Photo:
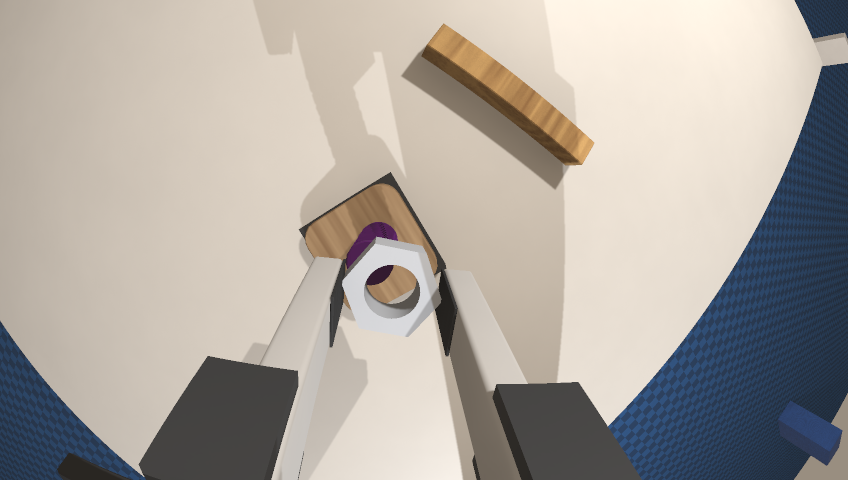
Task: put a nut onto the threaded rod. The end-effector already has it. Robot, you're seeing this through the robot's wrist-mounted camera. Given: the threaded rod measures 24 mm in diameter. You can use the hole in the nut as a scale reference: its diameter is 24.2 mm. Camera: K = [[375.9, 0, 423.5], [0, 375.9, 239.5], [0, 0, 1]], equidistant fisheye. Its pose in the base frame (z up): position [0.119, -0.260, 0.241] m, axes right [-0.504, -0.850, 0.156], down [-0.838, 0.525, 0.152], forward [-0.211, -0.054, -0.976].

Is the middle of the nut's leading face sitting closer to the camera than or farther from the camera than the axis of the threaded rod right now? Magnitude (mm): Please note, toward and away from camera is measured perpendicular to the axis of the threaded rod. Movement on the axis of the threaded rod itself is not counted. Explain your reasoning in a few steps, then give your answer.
Leading end at [391, 280], threaded rod at [369, 263]
Gap along the axis ≈ 3.6 mm
Pushed straight on, it lands at [391, 277]
Its miss has a component of 6.8 px farther from the camera
Scale that way ≈ 1.94 px/mm
Offset = 6.8 / 1.94 = 3.5 mm
=> 3.5 mm farther
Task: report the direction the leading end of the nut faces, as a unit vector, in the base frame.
[-0.03, -0.05, -1.00]
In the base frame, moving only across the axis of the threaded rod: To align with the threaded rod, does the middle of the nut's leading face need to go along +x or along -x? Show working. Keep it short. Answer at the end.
Move right ≈ -12.5 mm, along [-0.74, -0.66, 0.11]
Move farther from the camera ≈ -3.5 mm, along [-0.67, 0.73, -0.12]
x: -12.5 × -0.74 + -3.5 × -0.67 = 11.6 mm
=> +x
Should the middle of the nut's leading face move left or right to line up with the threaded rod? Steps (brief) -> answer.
Leading end at [391, 280], threaded rod at [369, 263]
Gap along the axis ≈ 3.6 mm
Pushed straight on, it lands at [391, 277]
Its miss has a component of 25.6 px right
Scale that way ≈ 2.05 px/mm
Offset = 25.6 / 2.05 = 12.5 mm
=> Left
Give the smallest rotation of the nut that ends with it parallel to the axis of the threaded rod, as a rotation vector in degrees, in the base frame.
[-6, -2, 0]
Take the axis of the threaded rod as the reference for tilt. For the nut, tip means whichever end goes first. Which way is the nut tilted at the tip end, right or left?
Left
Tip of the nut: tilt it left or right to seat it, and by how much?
Right by 3°
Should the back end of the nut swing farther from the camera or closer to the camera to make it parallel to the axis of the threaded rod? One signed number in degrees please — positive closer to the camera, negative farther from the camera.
-6
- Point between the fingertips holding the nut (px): [391, 285]
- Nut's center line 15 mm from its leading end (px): [391, 288]
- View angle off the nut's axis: 15 degrees
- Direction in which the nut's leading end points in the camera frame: [-0.10, -0.16, 0.98]
